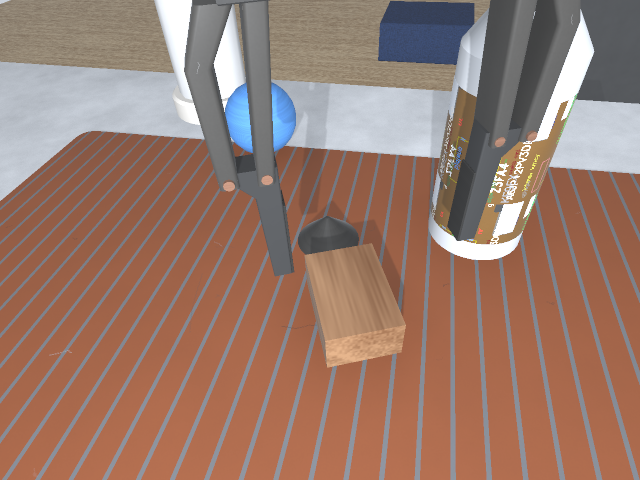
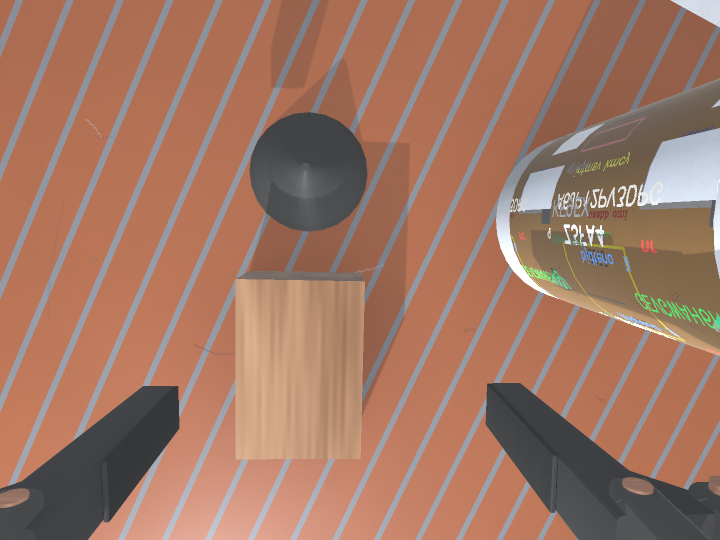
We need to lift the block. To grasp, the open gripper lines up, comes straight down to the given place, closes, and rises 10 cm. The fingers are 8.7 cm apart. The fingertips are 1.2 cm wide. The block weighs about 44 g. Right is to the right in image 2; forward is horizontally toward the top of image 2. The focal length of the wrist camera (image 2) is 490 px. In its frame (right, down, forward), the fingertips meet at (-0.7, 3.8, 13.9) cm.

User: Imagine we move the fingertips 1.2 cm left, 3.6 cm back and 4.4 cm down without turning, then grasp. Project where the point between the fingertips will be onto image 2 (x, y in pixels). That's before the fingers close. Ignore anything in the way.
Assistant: (303, 455)

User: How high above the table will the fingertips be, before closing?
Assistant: 1.3 cm

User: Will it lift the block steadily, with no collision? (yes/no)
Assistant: no

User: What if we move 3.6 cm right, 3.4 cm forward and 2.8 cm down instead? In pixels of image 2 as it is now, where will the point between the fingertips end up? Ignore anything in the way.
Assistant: (441, 274)
